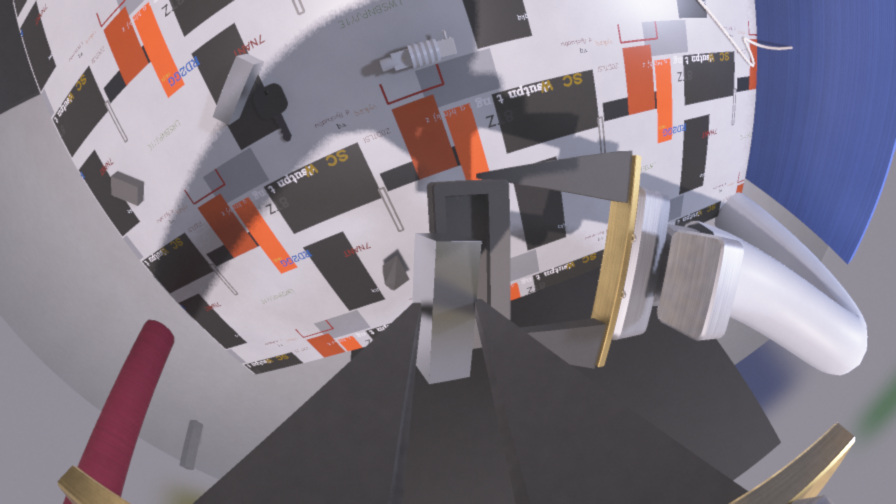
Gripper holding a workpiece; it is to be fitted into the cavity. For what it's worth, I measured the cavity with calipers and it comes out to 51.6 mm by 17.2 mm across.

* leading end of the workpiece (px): (432, 297)

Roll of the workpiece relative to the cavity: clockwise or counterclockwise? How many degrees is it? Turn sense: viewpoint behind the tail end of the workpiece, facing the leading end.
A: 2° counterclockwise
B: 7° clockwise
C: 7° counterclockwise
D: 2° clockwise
B

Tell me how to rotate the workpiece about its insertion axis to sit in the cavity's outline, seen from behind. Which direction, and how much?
Counterclockwise, 7 degrees
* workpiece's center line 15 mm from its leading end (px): (447, 310)
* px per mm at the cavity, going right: 2.4

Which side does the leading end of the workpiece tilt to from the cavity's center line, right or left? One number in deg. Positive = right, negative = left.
-13

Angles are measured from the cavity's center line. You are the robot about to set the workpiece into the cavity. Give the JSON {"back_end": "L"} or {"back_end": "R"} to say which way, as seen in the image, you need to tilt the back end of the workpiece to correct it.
{"back_end": "L"}

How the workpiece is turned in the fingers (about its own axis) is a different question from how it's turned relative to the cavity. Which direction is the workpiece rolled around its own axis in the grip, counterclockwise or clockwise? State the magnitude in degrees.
7° clockwise
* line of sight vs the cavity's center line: 20°
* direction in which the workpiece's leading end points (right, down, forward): [-0.41, -0.18, 0.90]
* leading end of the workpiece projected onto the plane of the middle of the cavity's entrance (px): (430, 293)

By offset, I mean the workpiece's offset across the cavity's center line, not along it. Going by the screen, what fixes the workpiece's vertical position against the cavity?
Bring it higher

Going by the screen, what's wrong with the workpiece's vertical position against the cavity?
It's low
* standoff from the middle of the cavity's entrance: 5 mm
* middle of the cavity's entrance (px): (469, 259)
